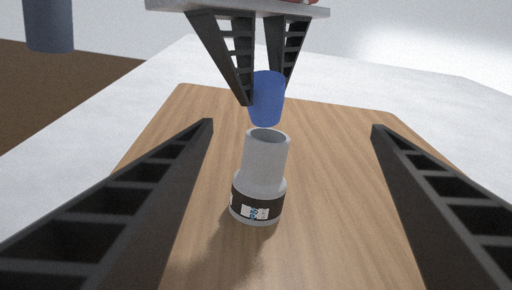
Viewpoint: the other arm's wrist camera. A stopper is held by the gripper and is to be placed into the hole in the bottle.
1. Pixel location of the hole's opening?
(268, 135)
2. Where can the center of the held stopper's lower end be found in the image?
(265, 119)
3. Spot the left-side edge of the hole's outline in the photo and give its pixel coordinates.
(250, 132)
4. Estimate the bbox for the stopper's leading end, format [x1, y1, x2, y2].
[251, 111, 280, 127]
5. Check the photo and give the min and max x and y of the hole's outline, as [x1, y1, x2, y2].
[250, 128, 286, 143]
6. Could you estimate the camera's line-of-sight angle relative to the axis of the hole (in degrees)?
68 deg
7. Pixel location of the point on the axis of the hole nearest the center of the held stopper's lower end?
(271, 117)
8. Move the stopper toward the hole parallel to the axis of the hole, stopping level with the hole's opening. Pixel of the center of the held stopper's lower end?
(262, 137)
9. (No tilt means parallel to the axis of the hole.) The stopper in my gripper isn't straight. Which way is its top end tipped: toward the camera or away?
Toward the camera.
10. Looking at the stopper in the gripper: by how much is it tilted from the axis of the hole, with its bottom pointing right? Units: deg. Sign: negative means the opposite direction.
+10
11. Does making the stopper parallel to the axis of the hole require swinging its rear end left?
no
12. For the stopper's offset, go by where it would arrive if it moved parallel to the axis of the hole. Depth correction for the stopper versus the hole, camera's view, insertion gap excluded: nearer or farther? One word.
farther
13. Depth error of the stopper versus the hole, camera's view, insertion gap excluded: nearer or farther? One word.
nearer
